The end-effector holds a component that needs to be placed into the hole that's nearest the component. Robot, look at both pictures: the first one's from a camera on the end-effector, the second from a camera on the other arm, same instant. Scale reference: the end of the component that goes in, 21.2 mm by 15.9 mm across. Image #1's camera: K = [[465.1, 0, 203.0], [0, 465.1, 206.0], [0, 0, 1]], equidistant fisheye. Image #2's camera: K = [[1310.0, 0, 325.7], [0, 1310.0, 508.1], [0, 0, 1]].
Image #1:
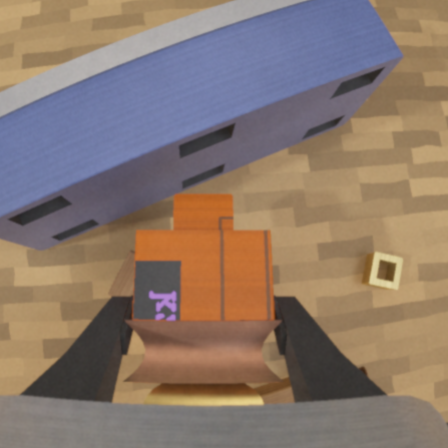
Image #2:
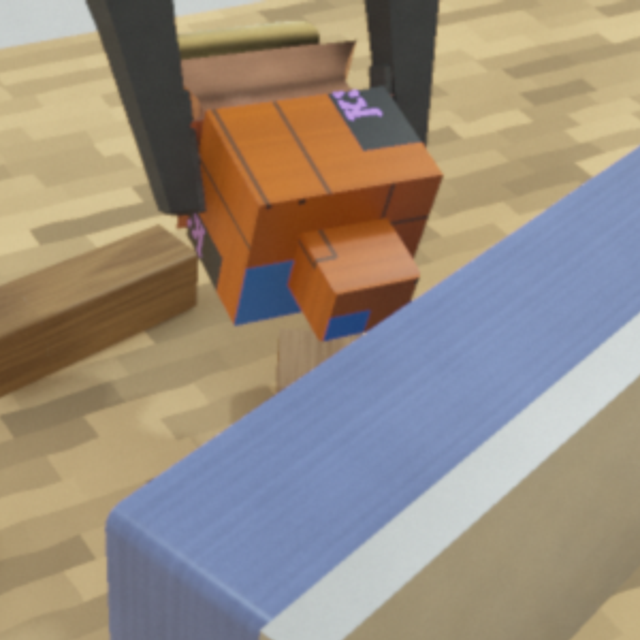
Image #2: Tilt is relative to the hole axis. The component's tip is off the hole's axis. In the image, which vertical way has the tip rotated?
Down

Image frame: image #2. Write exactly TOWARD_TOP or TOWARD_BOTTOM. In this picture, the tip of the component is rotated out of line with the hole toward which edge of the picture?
TOWARD_BOTTOM

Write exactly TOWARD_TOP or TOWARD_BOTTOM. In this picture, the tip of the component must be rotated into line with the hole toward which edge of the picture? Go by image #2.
TOWARD_TOP

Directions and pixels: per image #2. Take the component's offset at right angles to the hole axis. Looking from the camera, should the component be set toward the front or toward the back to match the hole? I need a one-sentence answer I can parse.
It should be set toward the front.

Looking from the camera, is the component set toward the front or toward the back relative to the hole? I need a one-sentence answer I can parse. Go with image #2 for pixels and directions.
It is set toward the back.

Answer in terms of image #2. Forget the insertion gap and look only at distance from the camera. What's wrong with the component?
Too far from the camera.

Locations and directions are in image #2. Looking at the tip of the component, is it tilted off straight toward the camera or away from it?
Toward
